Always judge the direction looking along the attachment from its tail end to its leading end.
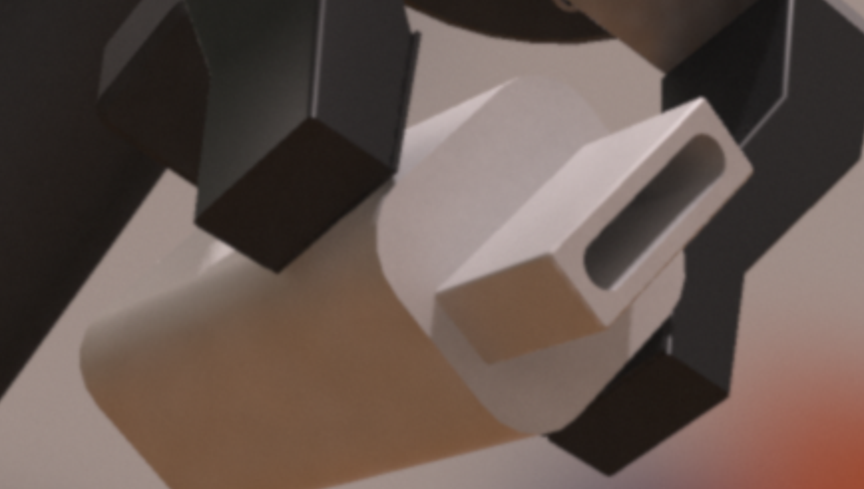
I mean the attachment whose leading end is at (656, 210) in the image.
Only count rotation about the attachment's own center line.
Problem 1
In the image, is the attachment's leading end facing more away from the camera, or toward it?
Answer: Toward
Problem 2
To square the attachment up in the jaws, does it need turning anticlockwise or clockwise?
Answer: Clockwise
